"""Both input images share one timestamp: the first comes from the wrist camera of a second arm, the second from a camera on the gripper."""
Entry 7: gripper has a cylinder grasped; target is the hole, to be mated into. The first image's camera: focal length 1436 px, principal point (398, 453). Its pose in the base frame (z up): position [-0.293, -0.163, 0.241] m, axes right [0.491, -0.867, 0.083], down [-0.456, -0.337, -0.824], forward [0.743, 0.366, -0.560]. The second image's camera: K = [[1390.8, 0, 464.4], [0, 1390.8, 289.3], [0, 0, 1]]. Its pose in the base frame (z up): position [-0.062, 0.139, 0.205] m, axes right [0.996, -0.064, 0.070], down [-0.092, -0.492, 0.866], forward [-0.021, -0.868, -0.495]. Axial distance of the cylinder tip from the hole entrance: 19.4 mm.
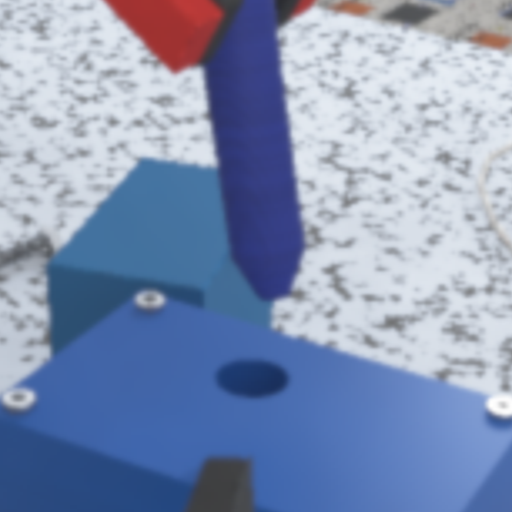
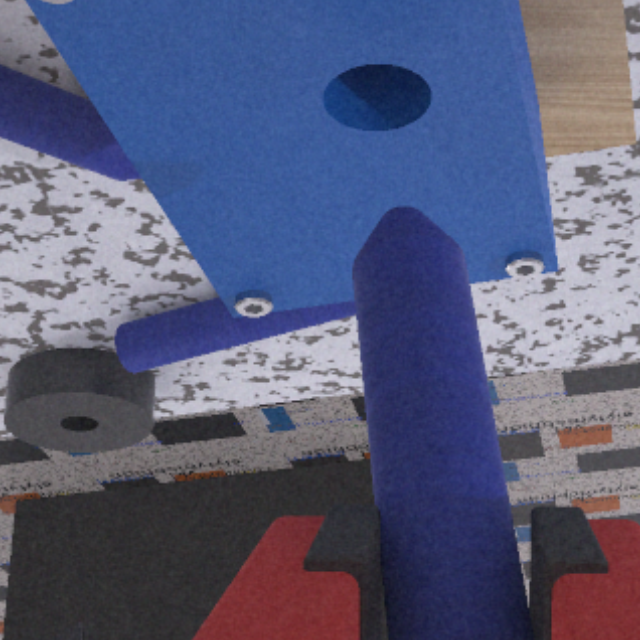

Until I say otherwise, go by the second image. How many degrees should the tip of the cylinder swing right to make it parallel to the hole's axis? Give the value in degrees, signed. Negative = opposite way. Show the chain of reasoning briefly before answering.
Tip at (402, 223)
50 mm back along its center line: (444, 518)
If it were straight, that would be at (422, 571)
The difference has a component of 23.1 px right
At about 8.54 px/mm, that's 23.1 / 8.54 = 2.7 mm
Its tail end leans asin(2.7 / 50) = 3° that way, so its tip points left
So: 3

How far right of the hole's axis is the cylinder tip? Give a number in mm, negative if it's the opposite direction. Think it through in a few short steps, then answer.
Tip at (402, 223), hole at (377, 98)
Gap along the axis ≈ 19.4 mm
Pushed straight in, it lands at (396, 110)
Its miss has a component of 18.3 px right
Scale that way ≈ 6.93 px/mm
Offset = 18.3 / 6.93 = 2.6 mm
So: 2.6

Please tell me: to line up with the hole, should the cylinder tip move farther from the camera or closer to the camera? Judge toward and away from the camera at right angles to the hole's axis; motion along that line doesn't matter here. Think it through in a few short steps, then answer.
The second image: tip at (402, 223), hole at (377, 98)
The first image: tip at (274, 296), hole at (252, 378)
Let g be the gap along the axis, d the offset away from the second image's camera, and s the offset to the right in the second image
s ≈ 2.6 mm
In the second image it looks 17.2 mm out along the axis: 0.79 g + 0.61 d - 0.01 s = 17.2
In the first image it looks 16.7 mm out along the axis: 0.85 g - 0.32 d + 0.41 s = 16.7
Solving: g = 19.5 mm, d = 3.0 mm
So: closer

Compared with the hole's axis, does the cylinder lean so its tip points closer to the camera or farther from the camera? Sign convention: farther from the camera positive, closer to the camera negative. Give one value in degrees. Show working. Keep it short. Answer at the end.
If it were straight, the cylinder would be seen about 57° from end-on
It's seen about 43° from end-on
Its tail end leans 57 - 43 = 14° closer to the camera, so its tip points farther from the camera
So: 14
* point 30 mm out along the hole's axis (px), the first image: (256, 249)
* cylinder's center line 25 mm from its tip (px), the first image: (257, 174)
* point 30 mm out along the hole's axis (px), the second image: (386, 278)
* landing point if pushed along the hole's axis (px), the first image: (271, 378)

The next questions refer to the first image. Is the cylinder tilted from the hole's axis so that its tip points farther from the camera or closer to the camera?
closer
